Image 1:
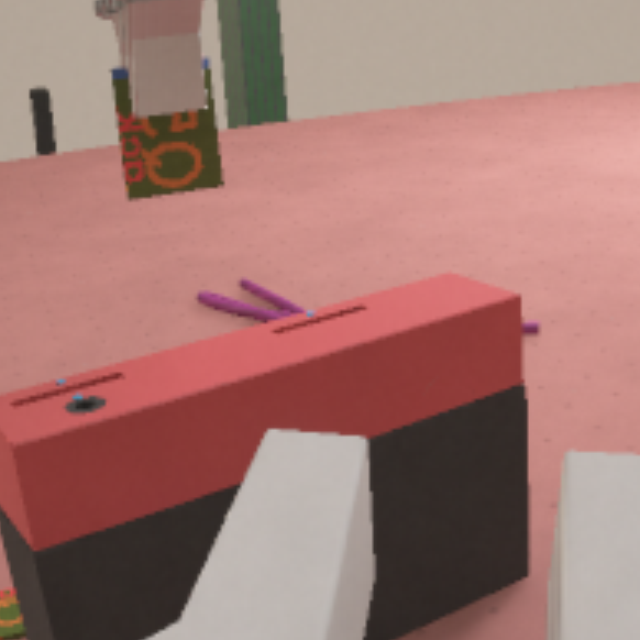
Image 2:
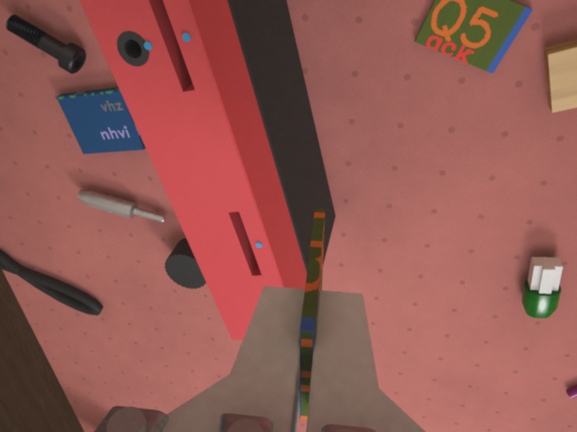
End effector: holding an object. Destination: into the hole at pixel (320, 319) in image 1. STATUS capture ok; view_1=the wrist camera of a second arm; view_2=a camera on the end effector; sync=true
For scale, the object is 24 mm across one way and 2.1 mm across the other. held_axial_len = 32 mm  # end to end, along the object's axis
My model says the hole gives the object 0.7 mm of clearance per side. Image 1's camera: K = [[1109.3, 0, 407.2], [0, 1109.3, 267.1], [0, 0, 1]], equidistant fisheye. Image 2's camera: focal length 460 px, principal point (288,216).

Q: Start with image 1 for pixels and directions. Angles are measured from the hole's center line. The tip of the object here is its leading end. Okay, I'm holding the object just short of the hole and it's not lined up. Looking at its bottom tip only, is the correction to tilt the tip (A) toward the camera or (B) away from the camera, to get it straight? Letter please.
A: B
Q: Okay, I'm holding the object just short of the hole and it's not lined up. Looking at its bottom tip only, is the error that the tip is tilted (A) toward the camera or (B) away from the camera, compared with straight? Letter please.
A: A
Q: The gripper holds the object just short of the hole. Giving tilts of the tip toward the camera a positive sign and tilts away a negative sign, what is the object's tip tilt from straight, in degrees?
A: +6°
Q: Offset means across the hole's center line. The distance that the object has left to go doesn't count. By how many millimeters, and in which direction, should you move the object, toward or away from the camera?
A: 21.0 mm toward the camera
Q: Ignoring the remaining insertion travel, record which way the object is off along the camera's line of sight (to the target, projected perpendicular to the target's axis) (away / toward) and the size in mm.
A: Away, 21.0 mm
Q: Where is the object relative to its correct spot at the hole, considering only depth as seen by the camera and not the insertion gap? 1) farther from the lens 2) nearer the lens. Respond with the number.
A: 1
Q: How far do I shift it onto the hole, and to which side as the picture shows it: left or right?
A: 31.5 mm to the right
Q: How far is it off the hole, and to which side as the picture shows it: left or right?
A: 31.5 mm to the left
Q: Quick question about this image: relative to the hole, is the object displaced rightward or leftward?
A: It's displaced leftward.
